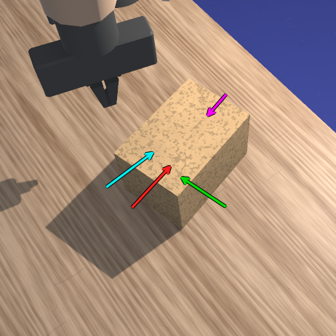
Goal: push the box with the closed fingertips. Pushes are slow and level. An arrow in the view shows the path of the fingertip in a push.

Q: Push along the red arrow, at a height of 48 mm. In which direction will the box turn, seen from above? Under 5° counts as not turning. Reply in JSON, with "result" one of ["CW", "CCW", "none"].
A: {"result": "none"}
